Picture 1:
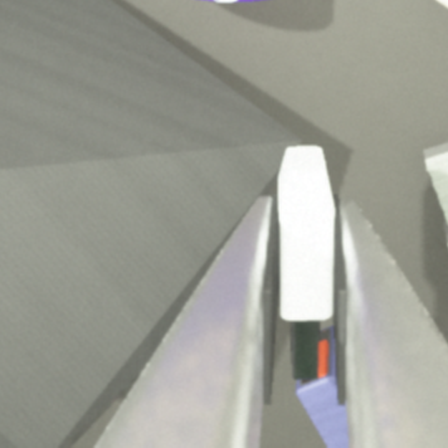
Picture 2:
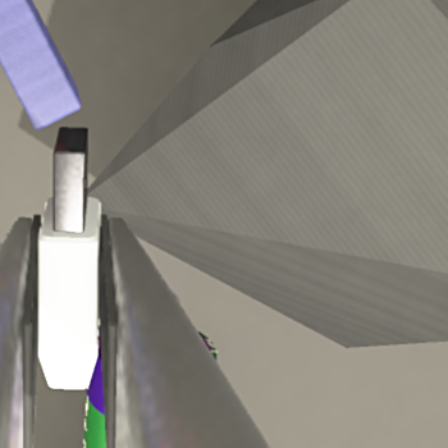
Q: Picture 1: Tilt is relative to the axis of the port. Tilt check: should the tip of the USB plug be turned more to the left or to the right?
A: right
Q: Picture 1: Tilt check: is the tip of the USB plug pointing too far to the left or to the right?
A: left
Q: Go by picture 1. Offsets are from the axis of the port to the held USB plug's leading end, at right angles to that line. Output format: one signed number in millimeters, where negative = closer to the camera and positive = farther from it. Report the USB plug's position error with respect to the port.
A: -5.1
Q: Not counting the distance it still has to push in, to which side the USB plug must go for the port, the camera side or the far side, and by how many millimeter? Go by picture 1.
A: To the far side, 5.1 mm.
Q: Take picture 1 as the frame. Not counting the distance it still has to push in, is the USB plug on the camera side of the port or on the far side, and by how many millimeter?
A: On the camera side, 5.1 mm.
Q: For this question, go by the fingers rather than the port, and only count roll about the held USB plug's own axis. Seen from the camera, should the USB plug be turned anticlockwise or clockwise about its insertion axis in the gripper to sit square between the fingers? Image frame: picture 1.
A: Clockwise
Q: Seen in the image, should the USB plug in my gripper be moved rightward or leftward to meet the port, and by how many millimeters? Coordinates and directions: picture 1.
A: Rightward, 2.0 mm
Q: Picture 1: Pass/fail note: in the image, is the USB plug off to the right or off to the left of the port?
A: Off to the left
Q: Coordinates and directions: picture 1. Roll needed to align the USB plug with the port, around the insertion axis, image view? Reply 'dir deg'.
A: cw 7
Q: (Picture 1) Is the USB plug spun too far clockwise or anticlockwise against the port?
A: anticlockwise
